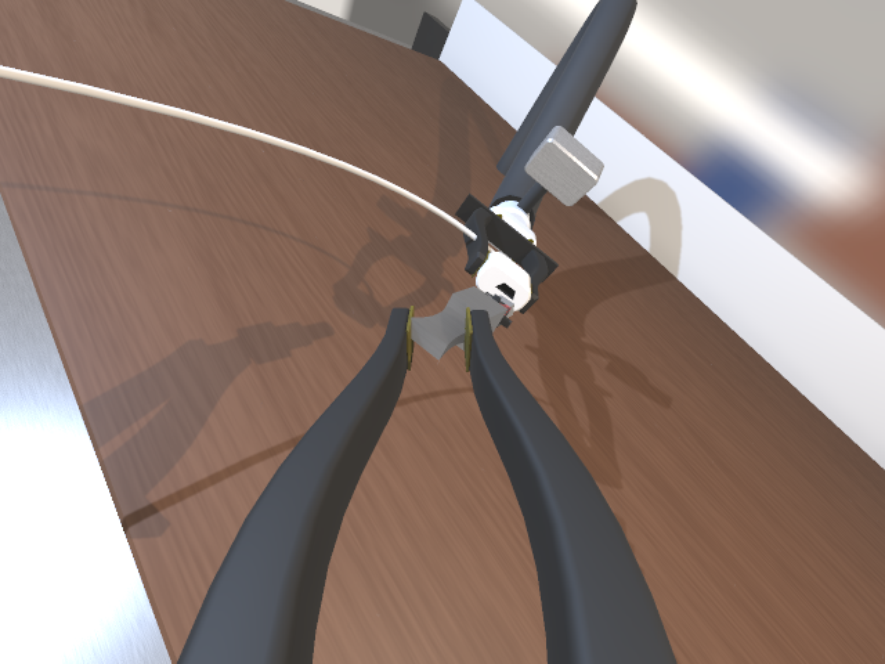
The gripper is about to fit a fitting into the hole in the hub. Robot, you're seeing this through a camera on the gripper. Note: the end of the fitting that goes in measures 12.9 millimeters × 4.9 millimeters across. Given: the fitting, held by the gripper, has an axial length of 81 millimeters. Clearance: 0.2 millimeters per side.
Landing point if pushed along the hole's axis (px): (508, 283)

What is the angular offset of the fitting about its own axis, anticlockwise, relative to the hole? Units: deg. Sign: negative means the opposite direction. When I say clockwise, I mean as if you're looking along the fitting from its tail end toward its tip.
10
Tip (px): (506, 303)

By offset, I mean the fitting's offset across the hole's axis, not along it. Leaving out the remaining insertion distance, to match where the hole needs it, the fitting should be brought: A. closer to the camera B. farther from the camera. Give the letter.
B

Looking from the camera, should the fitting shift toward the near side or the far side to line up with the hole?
Far side
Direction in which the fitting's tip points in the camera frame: [0.46, -0.21, 0.86]

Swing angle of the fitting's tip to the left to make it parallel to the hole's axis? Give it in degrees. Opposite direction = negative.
17

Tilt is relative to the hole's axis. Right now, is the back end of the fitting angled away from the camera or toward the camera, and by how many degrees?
Toward the camera, 15 degrees

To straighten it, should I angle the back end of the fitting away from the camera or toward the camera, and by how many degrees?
Away from the camera, 15 degrees
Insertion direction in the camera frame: [0.19, -0.49, 0.85]
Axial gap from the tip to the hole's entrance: 26.6 mm
